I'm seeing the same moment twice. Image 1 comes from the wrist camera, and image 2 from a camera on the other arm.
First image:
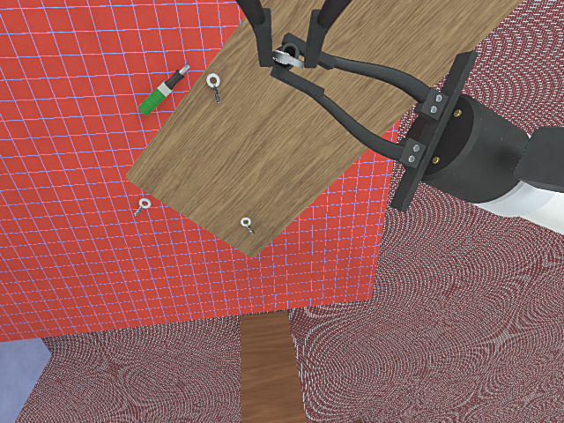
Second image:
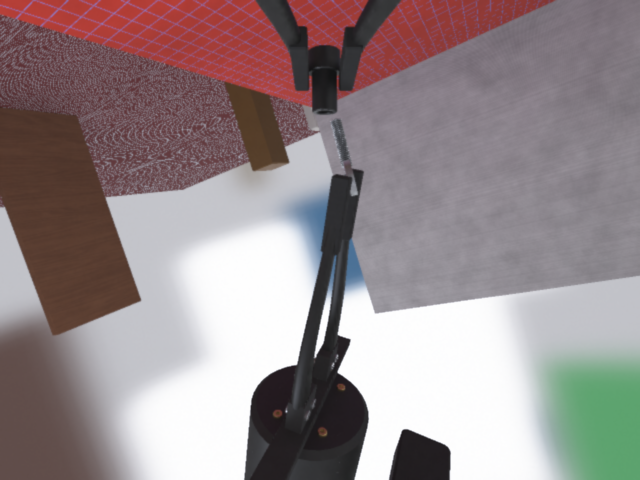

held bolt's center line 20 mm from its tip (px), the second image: (346, 165)
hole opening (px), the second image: (324, 112)
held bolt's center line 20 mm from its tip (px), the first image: (285, 58)
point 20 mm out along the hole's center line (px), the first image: (299, 43)
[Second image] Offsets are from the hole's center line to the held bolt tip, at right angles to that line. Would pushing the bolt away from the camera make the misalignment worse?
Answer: Yes
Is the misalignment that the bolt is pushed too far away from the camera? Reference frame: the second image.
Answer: Yes
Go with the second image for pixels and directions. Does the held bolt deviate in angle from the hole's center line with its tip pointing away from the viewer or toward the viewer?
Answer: away
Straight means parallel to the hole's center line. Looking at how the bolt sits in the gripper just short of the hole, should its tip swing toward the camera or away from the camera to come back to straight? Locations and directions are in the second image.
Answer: Its tip should swing 6.9° toward the camera.
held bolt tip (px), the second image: (335, 120)
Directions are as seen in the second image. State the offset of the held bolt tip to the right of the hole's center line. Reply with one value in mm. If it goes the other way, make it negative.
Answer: 4.6
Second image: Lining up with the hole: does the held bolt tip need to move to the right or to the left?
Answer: left
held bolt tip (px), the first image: (276, 55)
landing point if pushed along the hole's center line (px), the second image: (335, 115)
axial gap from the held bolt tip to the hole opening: 1.8 mm
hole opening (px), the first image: (290, 52)
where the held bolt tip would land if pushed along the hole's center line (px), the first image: (276, 56)
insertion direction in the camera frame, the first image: [-0.20, -0.25, 0.95]
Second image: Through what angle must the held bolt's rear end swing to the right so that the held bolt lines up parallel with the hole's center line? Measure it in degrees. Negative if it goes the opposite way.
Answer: -13.4
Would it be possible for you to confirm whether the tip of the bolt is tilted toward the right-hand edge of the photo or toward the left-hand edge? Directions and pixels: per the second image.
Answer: It is tilted toward the left-hand edge.
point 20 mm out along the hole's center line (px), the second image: (325, 161)
